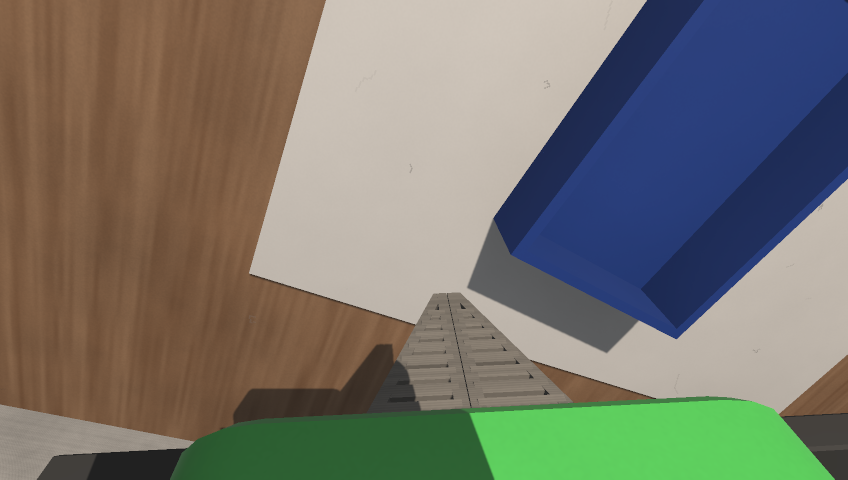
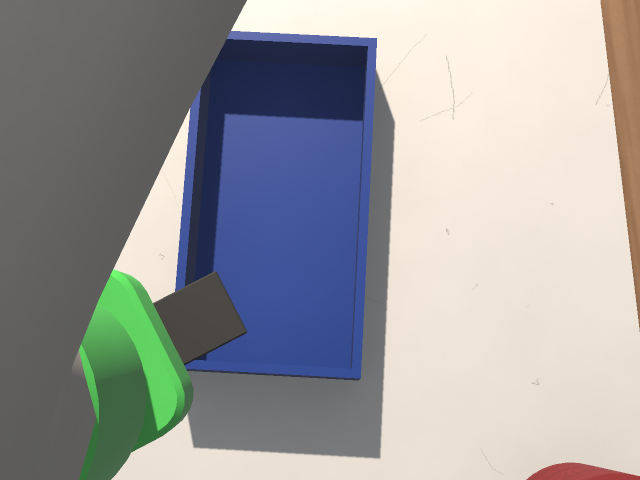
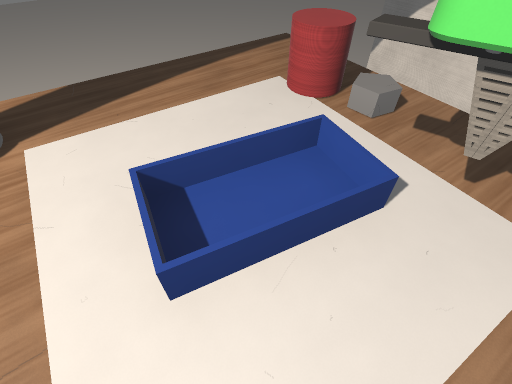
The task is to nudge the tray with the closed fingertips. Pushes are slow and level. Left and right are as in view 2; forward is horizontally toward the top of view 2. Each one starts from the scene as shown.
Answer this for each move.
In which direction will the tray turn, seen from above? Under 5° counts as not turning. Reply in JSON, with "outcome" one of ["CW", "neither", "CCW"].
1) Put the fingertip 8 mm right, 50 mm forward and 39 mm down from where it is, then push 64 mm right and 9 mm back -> {"outcome": "CCW"}
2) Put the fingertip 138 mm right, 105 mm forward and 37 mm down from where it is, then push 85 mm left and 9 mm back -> {"outcome": "CCW"}
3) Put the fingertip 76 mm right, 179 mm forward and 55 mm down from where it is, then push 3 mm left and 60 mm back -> {"outcome": "neither"}
